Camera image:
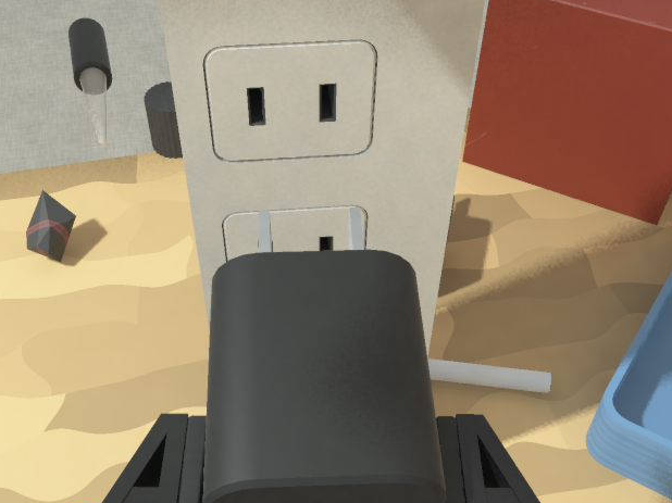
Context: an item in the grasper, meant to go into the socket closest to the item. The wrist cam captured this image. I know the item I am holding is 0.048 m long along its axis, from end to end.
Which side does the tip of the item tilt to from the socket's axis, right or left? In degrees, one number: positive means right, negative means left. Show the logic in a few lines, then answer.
Tip at (309, 222)
30 mm back along its center line: (318, 399)
If it were straight, that would be at (331, 388)
The difference has a component of 14.9 px left
At about 8.17 px/mm, that's 14.9 / 8.17 = 1.8 mm
Its tail end leans asin(1.8 / 30) = 3° that way, so its tip points right
Final answer: 3
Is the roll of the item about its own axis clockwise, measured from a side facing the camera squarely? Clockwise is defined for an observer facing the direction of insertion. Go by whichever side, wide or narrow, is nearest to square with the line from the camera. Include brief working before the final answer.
Across its tip, its midline runs from (260, 223) to (358, 221)
Square to the camera, that would run from (260, 224) to (359, 220)
So it's rolled about 2° clockwise
Final answer: yes
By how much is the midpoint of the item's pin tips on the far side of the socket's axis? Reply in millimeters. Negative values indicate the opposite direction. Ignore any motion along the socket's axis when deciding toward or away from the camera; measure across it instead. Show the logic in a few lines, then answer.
Tip at (309, 222), socket at (292, 105)
Gap along the axis ≈ 38.2 mm
Pushed straight in, it lands at (290, 73)
Its miss has a component of 31.3 px to the near side
Scale that way ≈ 5.03 px/mm
Offset = 31.3 / 5.03 = 6.2 mm
Final answer: -6.2
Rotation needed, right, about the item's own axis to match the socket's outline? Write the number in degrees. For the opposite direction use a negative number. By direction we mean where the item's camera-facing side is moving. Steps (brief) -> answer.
Across its tip, its midline runs from (260, 223) to (358, 221)
Matched to the socket, that would run from (260, 223) to (358, 221)
So it's rolled about 0°
Final answer: 0
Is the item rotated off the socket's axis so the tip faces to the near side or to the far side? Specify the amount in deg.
4 deg to the near side
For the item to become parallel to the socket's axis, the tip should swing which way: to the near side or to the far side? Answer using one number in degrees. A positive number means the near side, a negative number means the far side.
-4
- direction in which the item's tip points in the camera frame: [-0.05, -0.82, 0.57]
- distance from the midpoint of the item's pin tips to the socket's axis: 6.2 mm
